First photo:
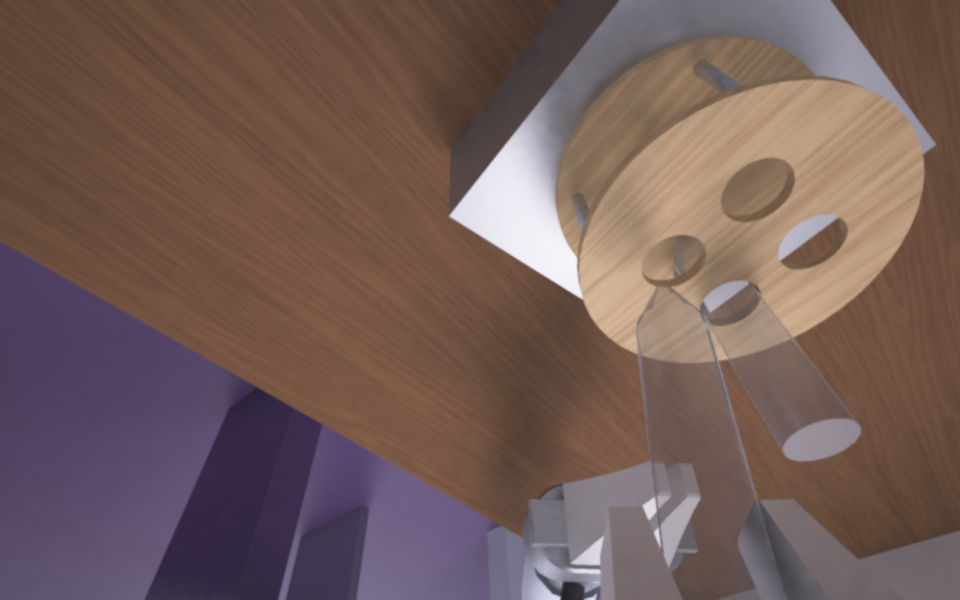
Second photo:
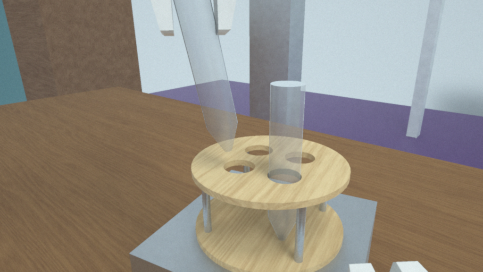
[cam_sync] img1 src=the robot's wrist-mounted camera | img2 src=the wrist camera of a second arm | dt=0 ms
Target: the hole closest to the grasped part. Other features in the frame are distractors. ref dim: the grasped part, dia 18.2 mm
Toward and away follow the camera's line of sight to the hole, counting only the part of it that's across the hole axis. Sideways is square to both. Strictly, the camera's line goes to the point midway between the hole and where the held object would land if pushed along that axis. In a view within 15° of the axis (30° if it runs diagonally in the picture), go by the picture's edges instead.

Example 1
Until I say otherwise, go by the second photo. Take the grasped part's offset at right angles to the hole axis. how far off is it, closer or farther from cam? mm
closer, 2 mm

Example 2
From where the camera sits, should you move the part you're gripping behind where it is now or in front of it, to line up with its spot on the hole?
Behind

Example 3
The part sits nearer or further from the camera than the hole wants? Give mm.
Nearer, 2 mm.

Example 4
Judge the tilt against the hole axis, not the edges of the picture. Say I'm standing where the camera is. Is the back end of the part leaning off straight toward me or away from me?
Toward

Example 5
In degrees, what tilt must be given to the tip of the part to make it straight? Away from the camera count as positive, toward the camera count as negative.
-3°

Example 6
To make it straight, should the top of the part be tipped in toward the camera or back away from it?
It should be tipped 3 degrees back away from the camera.

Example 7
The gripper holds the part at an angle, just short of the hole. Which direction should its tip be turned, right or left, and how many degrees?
Left, 11 degrees

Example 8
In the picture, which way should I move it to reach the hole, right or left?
right

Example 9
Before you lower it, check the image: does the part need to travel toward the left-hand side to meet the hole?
No

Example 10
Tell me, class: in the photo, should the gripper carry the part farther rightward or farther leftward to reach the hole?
It should carry it farther rightward.
